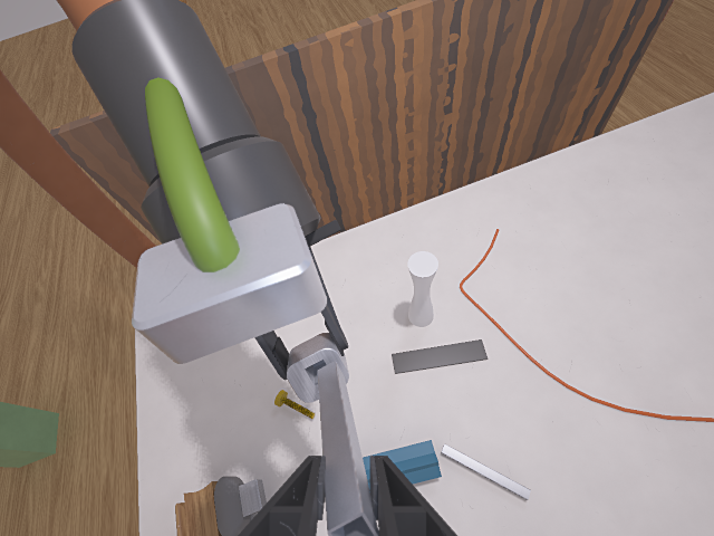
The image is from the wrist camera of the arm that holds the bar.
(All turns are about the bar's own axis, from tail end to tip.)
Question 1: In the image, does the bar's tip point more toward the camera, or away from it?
away

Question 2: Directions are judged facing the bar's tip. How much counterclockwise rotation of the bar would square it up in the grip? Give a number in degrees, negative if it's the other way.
28

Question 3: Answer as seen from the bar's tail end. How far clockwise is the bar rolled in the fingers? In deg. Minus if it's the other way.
-28

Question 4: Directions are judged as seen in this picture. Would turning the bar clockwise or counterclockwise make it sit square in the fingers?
clockwise

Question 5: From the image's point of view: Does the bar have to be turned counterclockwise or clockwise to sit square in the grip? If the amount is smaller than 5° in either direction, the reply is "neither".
clockwise
